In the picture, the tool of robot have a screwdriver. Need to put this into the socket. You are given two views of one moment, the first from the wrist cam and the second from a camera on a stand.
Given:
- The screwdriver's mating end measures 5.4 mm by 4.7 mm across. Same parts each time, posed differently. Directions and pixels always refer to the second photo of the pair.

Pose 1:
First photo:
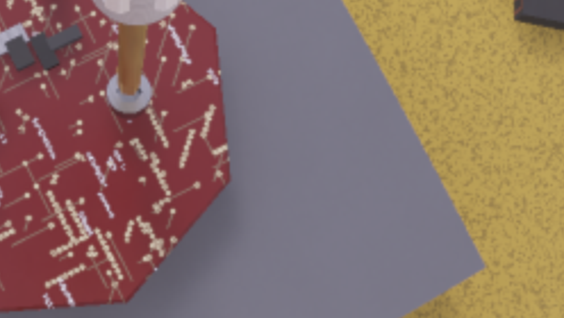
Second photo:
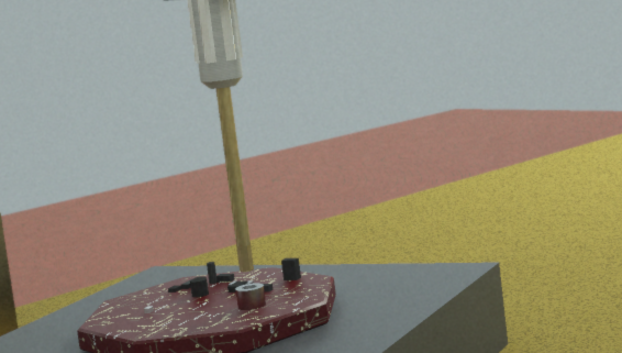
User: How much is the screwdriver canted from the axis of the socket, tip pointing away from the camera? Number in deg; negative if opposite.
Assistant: 0
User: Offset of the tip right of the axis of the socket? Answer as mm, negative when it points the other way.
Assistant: -0.2
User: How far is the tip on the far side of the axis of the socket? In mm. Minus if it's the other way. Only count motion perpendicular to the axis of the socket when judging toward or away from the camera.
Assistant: 0.1
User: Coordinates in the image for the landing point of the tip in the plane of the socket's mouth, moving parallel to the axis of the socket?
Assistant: (249, 287)
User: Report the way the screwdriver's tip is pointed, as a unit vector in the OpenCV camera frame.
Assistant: [0.12, 0.99, 0.10]

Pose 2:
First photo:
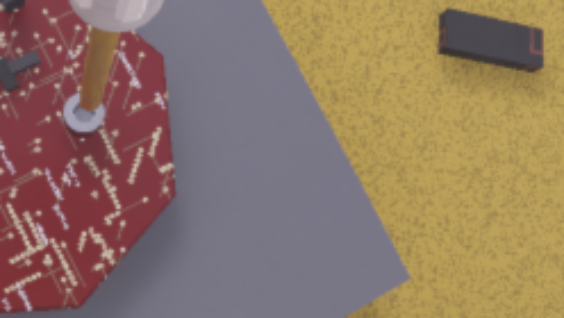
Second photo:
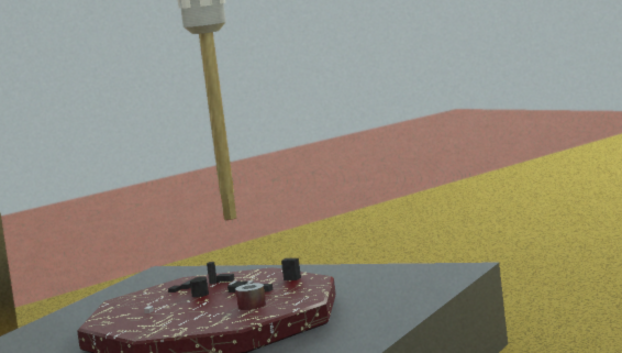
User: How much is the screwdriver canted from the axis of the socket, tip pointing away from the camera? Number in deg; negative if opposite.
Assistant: 0
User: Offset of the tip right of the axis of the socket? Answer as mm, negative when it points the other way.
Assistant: -3.8
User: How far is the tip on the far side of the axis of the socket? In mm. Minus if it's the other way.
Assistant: -2.2
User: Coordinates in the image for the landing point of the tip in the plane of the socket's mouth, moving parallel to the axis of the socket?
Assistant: (239, 289)
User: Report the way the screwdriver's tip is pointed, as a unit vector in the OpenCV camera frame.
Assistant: [0.12, 0.99, 0.10]

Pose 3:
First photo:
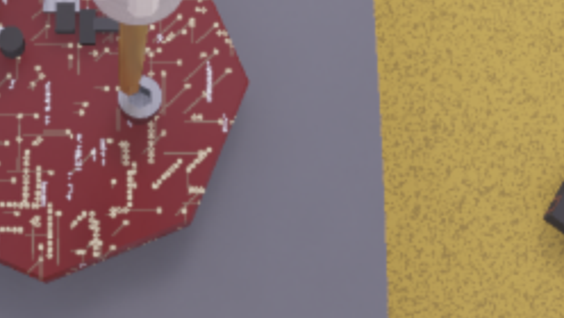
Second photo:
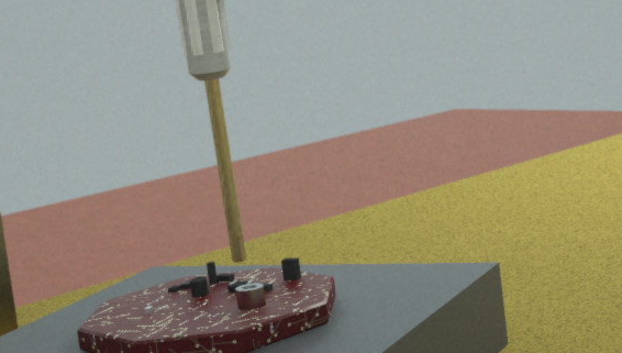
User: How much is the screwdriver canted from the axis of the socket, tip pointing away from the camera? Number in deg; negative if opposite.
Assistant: 2
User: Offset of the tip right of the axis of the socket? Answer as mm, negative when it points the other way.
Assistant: -2.5
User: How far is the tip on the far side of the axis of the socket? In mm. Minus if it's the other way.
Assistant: 1.4
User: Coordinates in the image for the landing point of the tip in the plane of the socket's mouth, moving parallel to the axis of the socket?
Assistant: (242, 287)
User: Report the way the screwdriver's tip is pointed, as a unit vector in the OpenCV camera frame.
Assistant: [0.13, 0.98, 0.14]

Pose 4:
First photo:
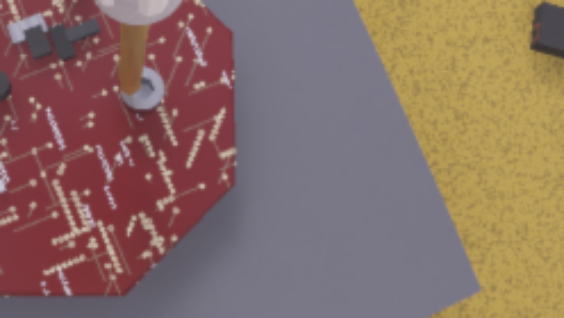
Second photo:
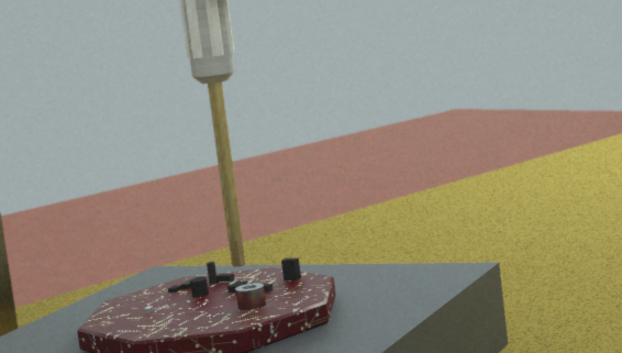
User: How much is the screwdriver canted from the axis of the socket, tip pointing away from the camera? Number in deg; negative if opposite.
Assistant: 0
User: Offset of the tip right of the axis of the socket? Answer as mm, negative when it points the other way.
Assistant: -3.0
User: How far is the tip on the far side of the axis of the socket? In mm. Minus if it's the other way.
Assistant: 1.8
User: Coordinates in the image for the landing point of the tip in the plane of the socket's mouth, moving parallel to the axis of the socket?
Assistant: (241, 287)
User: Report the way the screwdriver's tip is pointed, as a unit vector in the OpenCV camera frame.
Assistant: [0.12, 0.99, 0.10]

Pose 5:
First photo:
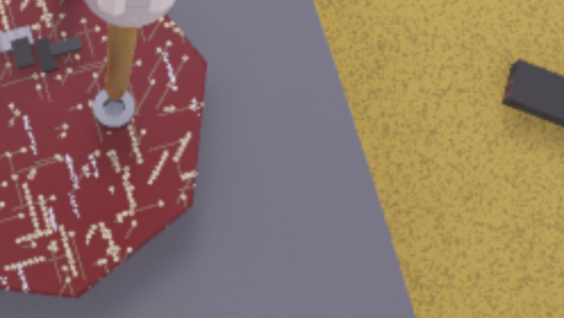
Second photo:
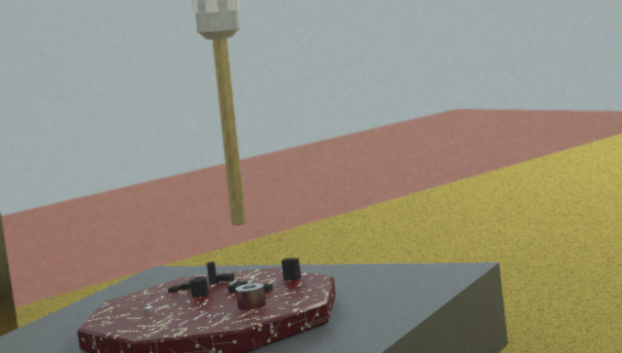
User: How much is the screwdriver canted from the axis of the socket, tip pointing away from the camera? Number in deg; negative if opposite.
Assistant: 1
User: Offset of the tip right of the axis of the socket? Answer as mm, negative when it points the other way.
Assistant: -0.8
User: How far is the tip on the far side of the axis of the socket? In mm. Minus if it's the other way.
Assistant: -1.2
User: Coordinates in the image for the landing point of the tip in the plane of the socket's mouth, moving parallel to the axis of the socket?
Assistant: (247, 288)
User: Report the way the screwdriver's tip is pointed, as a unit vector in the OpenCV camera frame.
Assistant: [0.09, 0.99, 0.11]

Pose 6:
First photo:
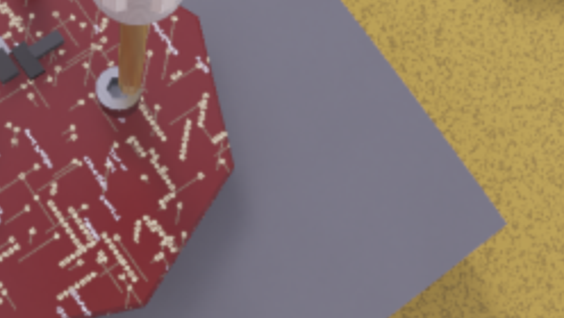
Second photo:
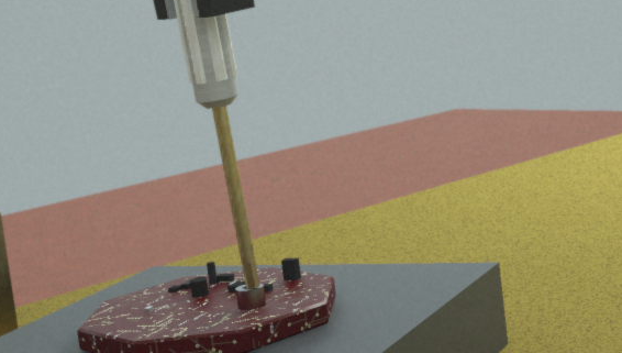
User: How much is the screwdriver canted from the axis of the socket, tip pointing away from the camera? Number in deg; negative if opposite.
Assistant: 2
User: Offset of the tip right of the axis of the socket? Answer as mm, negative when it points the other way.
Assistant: 1.4
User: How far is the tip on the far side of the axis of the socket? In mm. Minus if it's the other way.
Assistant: -2.0
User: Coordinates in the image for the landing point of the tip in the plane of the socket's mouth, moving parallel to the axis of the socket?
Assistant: (253, 287)
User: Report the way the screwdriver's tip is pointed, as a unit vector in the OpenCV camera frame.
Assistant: [0.16, 0.97, 0.15]
